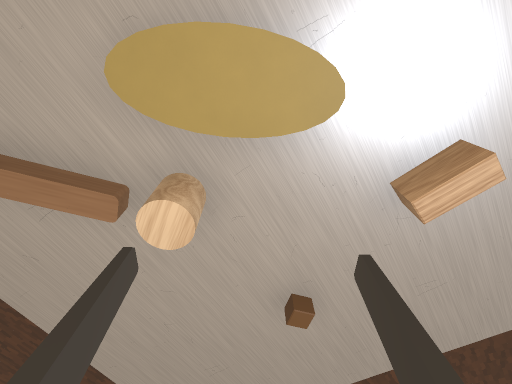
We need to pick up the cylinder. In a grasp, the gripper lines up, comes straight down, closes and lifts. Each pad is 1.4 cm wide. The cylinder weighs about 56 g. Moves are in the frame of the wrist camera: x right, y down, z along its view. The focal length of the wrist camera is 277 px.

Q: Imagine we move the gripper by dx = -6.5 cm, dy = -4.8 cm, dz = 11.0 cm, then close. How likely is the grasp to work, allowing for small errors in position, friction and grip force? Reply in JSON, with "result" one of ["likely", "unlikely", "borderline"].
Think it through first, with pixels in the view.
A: Open fingertips: (114, 166) and (229, 171)
Their height above the table: 2.7 cm
Way in: clear.
Between the pads: nothing. They close 0.7 cm to the side of it.
Answer: {"result": "unlikely"}

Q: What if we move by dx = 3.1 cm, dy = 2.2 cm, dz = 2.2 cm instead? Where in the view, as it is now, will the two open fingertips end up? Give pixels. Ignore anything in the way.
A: (216, 291) and (401, 296)

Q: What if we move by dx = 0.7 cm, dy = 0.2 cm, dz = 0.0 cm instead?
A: (154, 262) and (373, 269)

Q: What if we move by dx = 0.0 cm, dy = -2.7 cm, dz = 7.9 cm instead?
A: (184, 192) and (316, 197)
